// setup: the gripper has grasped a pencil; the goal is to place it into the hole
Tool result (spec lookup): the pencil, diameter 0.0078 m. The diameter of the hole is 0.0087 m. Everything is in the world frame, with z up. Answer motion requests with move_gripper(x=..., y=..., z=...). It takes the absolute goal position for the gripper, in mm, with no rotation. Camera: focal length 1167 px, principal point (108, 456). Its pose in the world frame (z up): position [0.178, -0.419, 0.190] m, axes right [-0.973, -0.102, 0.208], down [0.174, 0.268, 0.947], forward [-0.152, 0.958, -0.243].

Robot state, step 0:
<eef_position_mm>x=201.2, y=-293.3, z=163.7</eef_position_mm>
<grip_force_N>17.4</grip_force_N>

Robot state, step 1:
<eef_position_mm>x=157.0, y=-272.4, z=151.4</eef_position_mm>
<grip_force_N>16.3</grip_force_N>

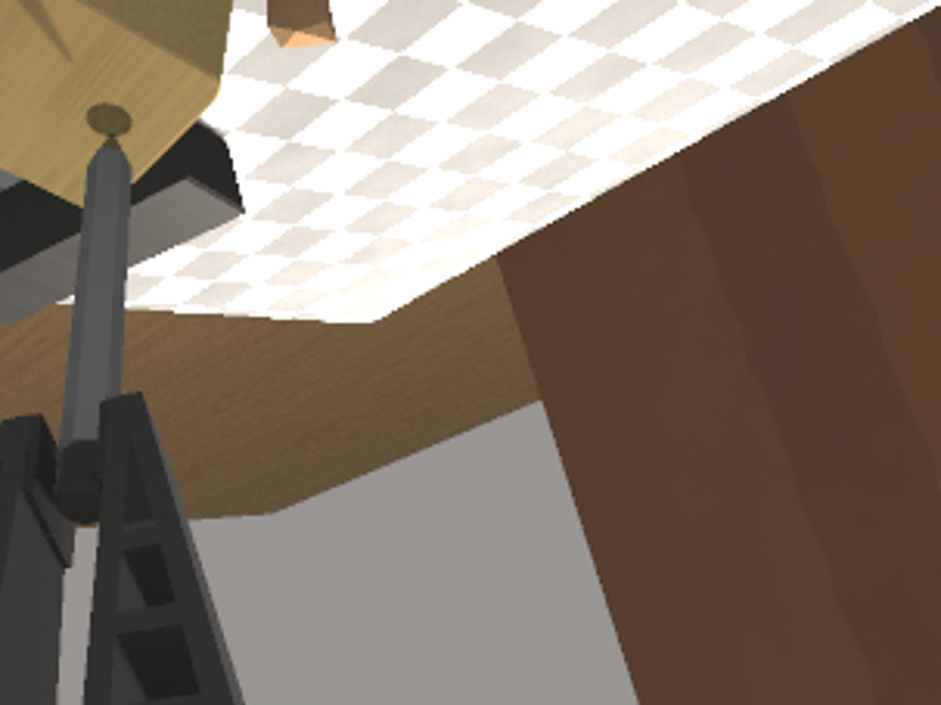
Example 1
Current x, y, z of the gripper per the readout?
x=157.0, y=-272.4, z=151.4
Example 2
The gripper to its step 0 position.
move_gripper(x=201.2, y=-293.3, z=163.7)
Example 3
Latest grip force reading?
16.3 N
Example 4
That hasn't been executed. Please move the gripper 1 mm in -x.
move_gripper(x=156.0, y=-272.4, z=151.4)
